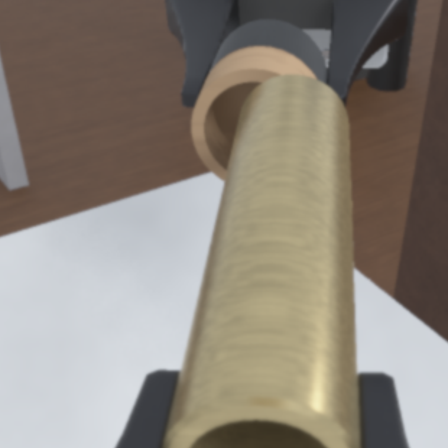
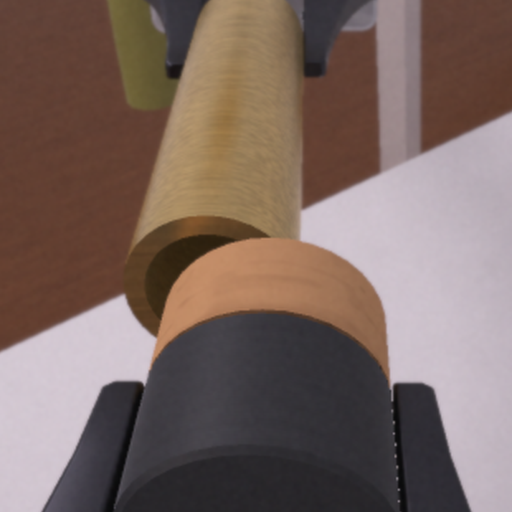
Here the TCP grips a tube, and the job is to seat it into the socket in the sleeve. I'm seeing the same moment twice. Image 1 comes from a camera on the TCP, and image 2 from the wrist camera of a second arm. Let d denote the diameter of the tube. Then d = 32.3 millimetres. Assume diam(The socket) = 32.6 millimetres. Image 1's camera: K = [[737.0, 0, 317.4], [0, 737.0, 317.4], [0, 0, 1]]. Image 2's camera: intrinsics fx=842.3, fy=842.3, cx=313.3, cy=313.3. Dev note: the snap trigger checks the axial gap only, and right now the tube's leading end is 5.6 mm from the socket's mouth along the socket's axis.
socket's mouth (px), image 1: [257, 134]
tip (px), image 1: [294, 128]
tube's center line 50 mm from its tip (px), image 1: [285, 218]
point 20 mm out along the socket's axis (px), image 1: [249, 164]
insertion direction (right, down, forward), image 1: [0.04, -0.63, 0.78]
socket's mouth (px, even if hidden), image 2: [275, 330]
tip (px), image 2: [212, 290]
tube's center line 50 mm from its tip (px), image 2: [231, 160]
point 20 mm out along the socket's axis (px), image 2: [280, 265]
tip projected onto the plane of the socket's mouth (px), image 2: [208, 309]
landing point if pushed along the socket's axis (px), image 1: [295, 120]

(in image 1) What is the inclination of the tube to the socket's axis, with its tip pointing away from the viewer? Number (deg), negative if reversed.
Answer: 0

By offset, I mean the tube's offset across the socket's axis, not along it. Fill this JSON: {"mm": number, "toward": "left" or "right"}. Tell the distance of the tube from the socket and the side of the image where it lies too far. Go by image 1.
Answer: {"mm": 10.4, "toward": "right"}

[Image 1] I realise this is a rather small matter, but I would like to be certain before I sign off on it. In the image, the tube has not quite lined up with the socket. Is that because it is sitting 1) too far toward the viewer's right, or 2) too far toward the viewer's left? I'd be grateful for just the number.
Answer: 1

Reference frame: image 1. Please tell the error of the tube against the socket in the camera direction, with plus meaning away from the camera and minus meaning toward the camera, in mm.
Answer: -7.1 mm

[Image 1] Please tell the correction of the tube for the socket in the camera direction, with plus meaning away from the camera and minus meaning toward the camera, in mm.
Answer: +7.1 mm

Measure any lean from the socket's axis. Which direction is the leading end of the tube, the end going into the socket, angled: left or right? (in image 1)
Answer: left

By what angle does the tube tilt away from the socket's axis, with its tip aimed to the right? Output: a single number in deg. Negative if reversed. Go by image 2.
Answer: 1

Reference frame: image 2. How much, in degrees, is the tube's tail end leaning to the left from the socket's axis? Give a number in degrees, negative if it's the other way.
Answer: 1

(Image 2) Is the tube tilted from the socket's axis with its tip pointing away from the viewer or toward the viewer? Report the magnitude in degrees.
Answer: toward, 1°
